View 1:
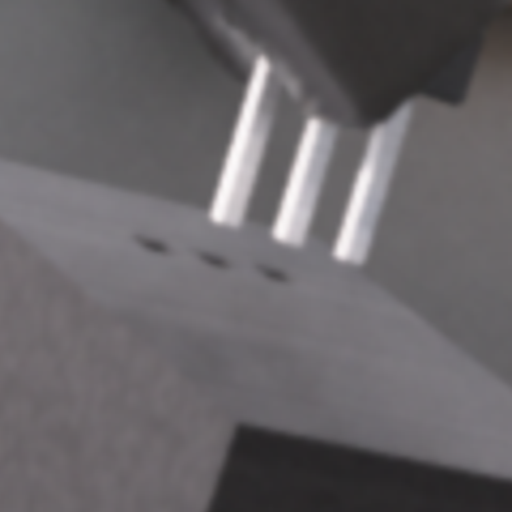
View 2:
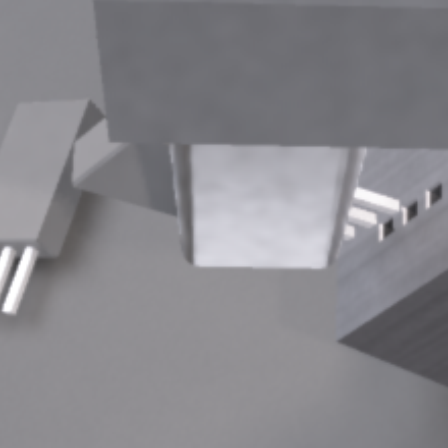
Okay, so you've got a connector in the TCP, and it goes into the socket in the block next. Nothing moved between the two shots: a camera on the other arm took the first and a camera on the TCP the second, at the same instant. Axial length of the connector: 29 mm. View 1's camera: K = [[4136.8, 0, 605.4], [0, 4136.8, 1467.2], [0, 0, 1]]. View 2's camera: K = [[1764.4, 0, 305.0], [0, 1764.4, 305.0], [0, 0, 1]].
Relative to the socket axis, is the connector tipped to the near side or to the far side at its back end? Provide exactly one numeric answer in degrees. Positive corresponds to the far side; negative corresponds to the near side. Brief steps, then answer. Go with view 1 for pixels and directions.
Leading end at (287, 241)
10 mm back along its center line: (350, 38)
If it were straight, that would be at (356, 42)
The difference has a component of 3.8 px to the far side
At about 3.34 px/mm, that's 3.8 / 3.34 = 1.1 mm
Its back end leans asin(1.1 / 10) = 6° that way, so its leading end points to the near side
Answer: 6

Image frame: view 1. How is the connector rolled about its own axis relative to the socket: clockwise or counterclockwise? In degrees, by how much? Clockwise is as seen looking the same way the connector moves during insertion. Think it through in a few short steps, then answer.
Across its leading end, its midline runs from (215, 219) to (357, 262)
Matched to the socket, that would run from (220, 221) to (353, 260)
So it's rolled about 7° clockwise
Answer: 7° clockwise

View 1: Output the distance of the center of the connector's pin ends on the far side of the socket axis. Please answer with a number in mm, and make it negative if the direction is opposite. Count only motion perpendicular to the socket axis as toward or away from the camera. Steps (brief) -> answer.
View 1: leading end at (287, 241), socket at (217, 260)
View 2: leading end at (372, 221), socket at (409, 211)
Let g be the gap along the axis, d the offset away from view 1's camera, and s the offset to the right in view 1
s ≈ 2.9 mm
In view 1 it looks 2.0 mm out along the axis: 0.98 g + 0.21 d = 2.0
In view 2 it looks 2.3 mm across the axis (down is positive): 0.99 d + 0.16 s = 2.3
Solving: g = 1.6 mm, d = 1.9 mm
Answer: 1.9

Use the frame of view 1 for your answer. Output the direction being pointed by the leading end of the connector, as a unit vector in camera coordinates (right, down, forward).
[-0.33, 0.88, 0.33]

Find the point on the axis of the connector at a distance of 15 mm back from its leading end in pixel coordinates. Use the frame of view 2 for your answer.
(240, 180)

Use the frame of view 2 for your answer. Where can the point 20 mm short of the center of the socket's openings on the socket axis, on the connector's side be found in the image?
(236, 130)

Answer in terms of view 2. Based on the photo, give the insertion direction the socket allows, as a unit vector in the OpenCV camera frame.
[0.80, 0.33, 0.50]

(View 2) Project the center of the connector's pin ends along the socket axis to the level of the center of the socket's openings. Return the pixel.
(386, 227)

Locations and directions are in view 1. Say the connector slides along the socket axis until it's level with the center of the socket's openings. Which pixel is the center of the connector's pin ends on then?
(276, 274)
